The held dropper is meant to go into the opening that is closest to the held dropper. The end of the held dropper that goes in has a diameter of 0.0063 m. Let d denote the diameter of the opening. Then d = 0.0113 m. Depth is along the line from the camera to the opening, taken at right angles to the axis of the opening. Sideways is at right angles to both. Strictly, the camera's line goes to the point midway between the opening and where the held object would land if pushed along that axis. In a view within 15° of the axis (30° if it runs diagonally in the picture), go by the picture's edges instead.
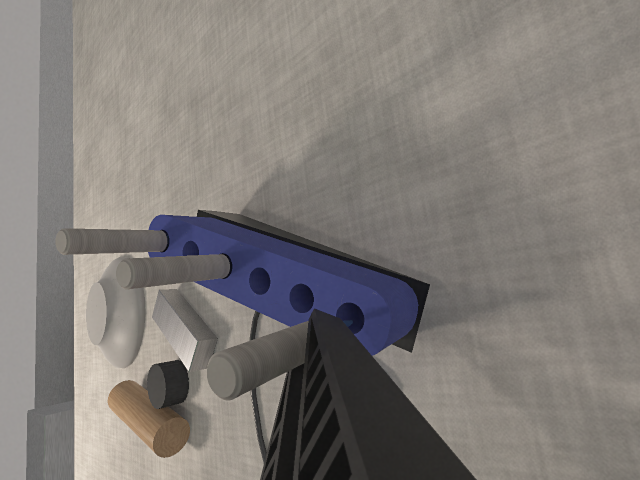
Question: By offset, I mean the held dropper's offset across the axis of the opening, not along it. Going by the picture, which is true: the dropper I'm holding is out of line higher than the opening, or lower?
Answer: lower
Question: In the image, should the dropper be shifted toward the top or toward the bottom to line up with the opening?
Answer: Toward the top
